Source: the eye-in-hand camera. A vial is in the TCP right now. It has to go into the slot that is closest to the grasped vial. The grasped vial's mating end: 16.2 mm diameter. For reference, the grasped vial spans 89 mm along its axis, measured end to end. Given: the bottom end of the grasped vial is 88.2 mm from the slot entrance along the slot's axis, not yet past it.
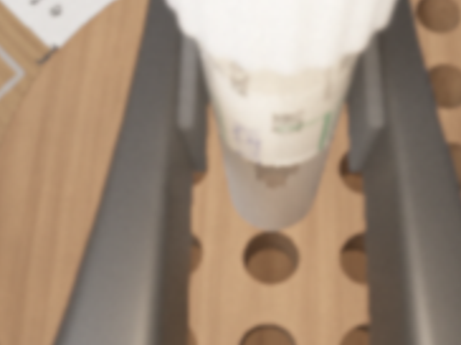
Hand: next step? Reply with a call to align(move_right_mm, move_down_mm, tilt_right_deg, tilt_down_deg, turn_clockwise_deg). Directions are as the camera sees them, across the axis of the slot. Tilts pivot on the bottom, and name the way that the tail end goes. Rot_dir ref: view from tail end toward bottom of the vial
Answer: align(0.2, -0.1, 0, 0, 0)
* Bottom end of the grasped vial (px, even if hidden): (273, 190)
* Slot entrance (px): (271, 257)
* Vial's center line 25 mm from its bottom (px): (275, 150)
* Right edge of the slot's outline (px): (299, 257)
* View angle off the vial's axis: 14.3°
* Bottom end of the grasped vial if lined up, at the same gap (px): (274, 189)
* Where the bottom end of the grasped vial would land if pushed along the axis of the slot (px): (270, 257)
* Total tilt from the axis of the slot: 0.0°
